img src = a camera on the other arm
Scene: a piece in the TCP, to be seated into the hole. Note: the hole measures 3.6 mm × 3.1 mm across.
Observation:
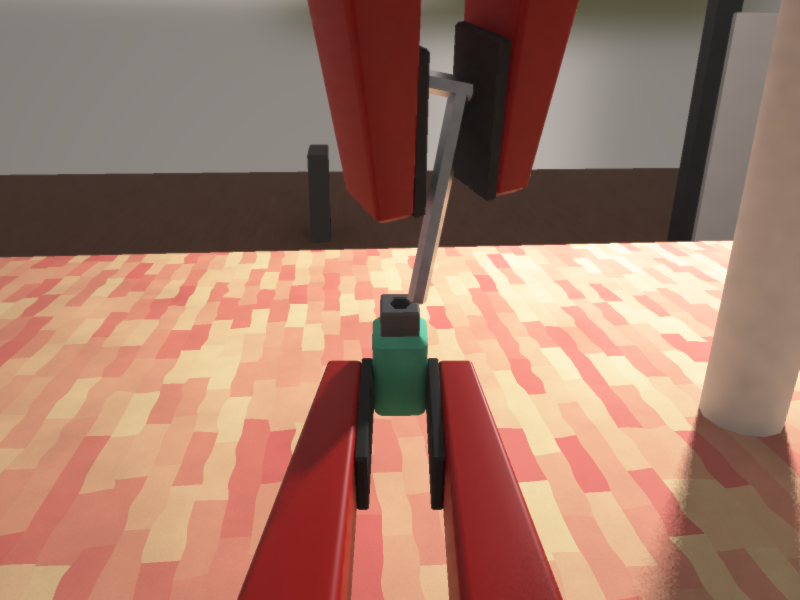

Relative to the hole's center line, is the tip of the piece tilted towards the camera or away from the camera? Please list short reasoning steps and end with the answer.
If it were straight, the piece would be seen about 55° from end-on
It's seen about 71° from end-on
Its tail end leans 71 - 55 = 16° away from the camera, so its tip points towards the camera
Answer: towards

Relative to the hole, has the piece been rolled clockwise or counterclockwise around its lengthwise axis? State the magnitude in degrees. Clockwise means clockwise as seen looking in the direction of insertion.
counterclockwise, 2°

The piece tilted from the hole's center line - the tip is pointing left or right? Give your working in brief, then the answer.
Tip at [416, 301]
30 mm back along its center line: [454, 116]
If it were straight, that would be at [420, 124]
The difference has a component of 37.1 px right
At about 6.95 px/mm, that's 37.1 / 6.95 = 5.3 mm
Its tail end leans asin(5.3 / 30) = 10° that way, so its tip points left
Answer: left

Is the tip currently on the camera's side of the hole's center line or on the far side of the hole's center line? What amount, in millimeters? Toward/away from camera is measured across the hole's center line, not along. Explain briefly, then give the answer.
Tip at [416, 301], hole at [399, 302]
Gap along the axis ≈ 2.2 mm
Pushed straight in, it lands at [416, 312]
Its miss has a component of 9.0 px towards the camera
Scale that way ≈ 3.47 px/mm
Offset = 9.0 / 3.47 = 2.6 mm
Answer: camera's side, 2.6 mm

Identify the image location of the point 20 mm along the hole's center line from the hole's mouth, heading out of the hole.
[399, 196]

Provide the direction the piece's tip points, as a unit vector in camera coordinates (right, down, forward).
[-0.18, 0.93, 0.32]

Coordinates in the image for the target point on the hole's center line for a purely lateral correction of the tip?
[399, 292]
